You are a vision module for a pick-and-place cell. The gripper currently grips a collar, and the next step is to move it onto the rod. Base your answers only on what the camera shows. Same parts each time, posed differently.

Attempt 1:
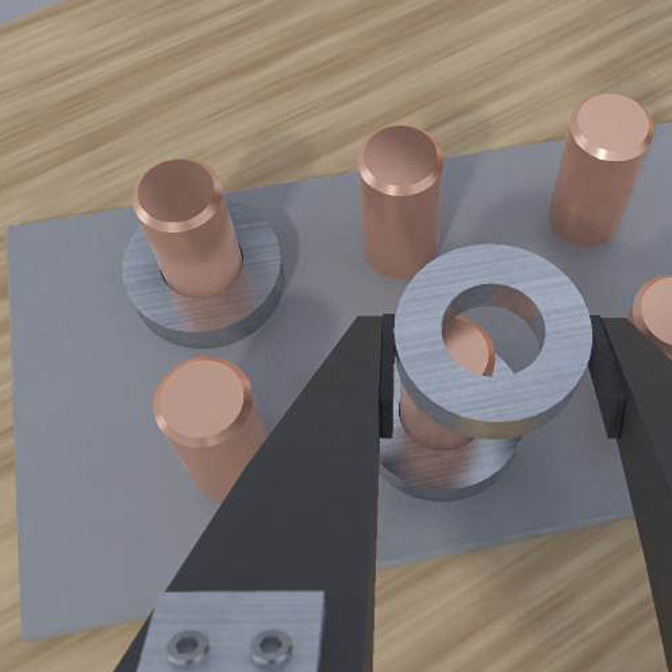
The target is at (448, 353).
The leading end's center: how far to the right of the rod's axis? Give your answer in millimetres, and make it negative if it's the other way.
7

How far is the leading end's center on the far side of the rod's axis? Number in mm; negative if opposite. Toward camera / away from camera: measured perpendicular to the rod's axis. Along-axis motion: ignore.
2

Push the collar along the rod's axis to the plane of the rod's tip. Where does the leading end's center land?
(489, 351)

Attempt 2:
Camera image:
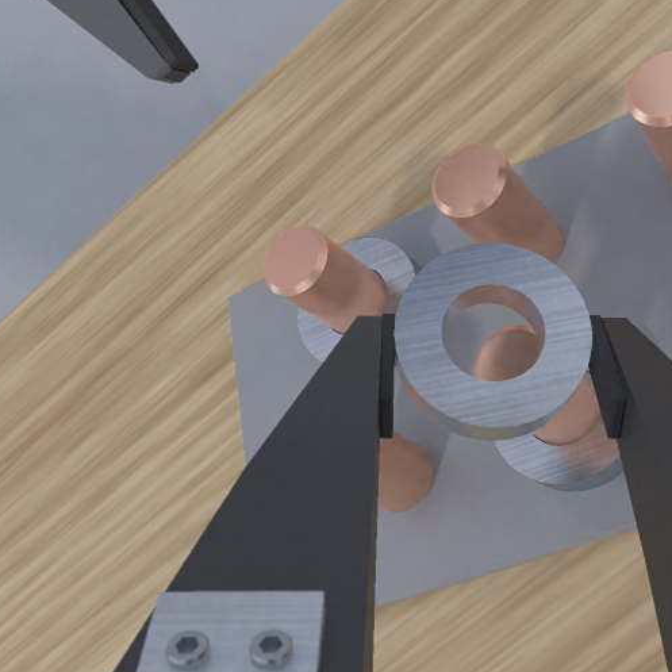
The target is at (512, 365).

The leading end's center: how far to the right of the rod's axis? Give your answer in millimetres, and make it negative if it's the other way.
0

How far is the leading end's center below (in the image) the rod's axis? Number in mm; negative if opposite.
0

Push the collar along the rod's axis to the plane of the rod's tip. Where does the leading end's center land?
(511, 366)

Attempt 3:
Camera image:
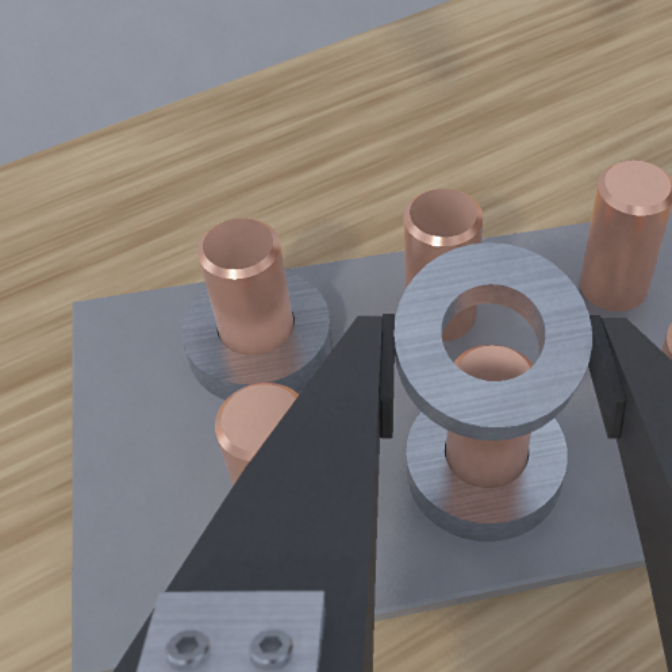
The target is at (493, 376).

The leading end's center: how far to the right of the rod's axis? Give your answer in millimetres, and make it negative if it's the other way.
-1

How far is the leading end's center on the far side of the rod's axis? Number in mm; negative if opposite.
-2

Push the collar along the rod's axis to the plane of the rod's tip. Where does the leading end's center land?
(486, 383)

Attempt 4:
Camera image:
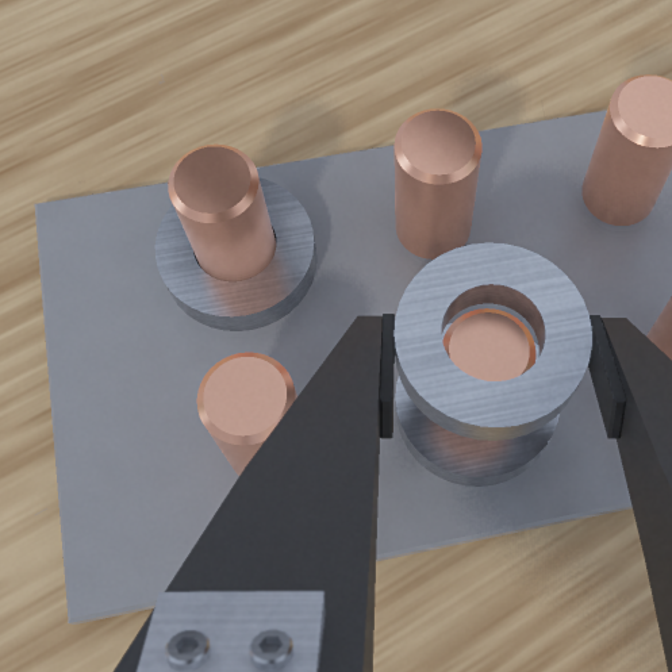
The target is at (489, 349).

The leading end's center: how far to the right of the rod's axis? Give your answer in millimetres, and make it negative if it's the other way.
0

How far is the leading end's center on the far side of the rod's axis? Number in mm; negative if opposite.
0

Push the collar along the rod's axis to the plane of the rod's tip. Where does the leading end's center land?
(489, 349)

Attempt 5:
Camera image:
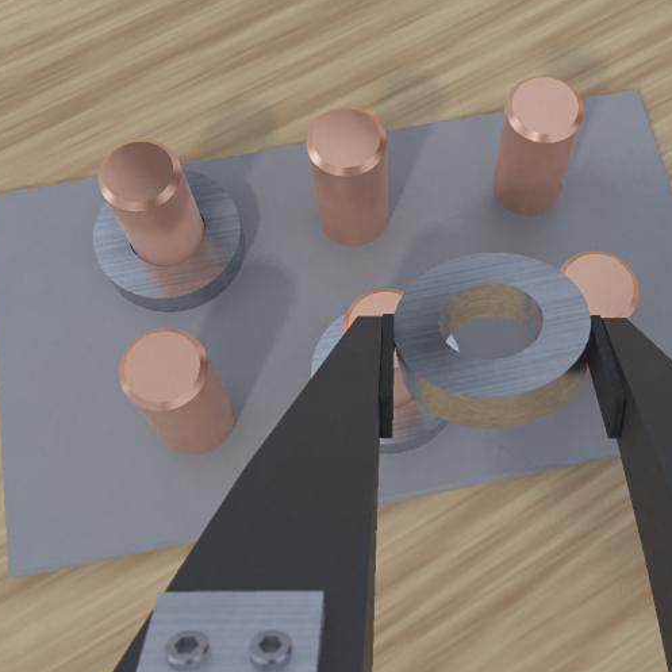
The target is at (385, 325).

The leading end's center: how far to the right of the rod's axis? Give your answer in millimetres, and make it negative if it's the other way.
21

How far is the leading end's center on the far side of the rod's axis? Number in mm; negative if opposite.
-11

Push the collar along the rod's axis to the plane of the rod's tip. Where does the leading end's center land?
(484, 384)

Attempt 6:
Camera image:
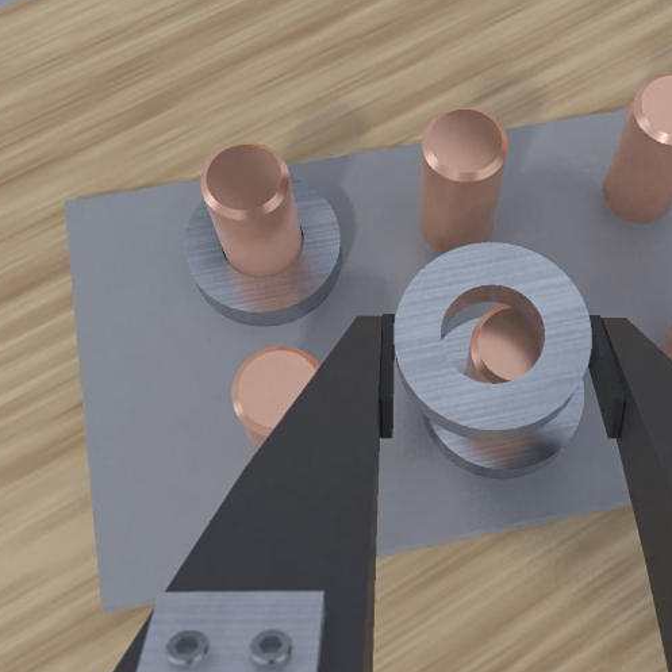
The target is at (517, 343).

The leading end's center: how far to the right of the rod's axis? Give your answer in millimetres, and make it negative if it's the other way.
-5

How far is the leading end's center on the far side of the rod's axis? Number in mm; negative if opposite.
-4

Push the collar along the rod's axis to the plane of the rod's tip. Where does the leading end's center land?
(488, 354)

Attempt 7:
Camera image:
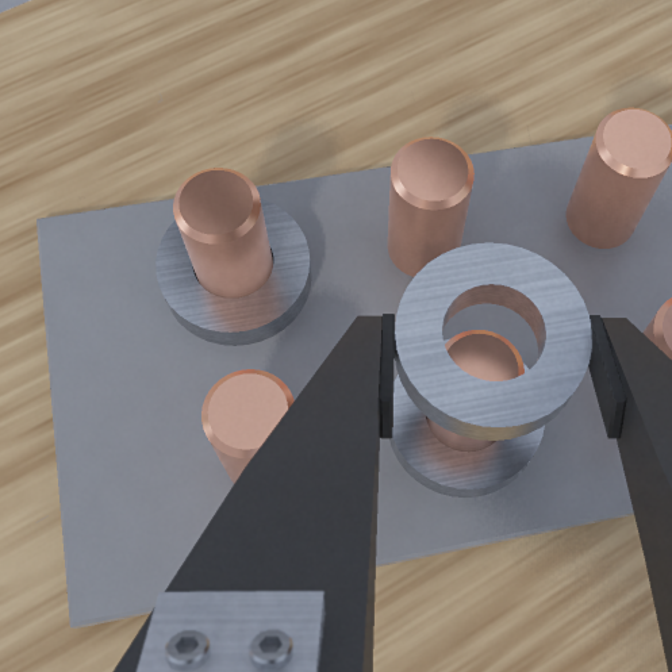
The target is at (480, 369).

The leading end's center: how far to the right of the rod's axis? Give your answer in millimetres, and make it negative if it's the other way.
0

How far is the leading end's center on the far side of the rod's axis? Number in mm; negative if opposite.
0

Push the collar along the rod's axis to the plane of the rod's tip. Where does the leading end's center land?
(482, 368)

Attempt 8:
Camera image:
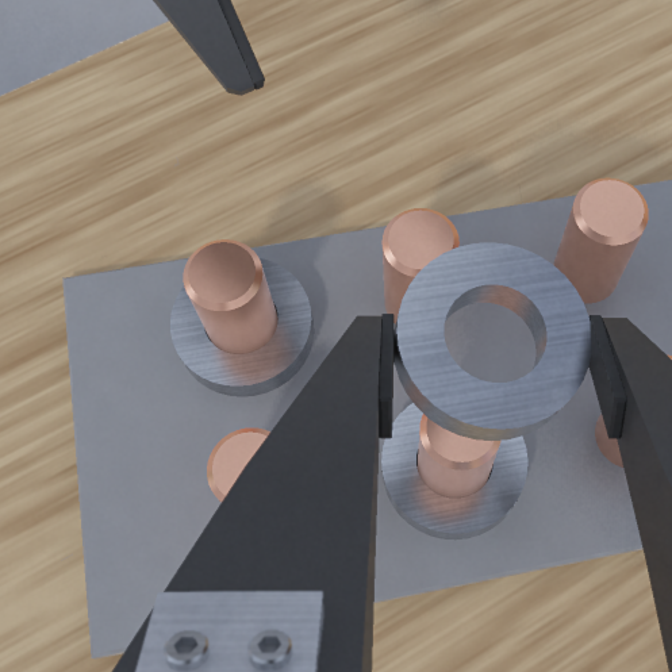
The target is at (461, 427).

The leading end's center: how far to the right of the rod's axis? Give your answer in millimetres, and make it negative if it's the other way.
2

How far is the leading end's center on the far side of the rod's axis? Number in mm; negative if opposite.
7

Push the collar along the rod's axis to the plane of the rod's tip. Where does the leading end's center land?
(475, 400)
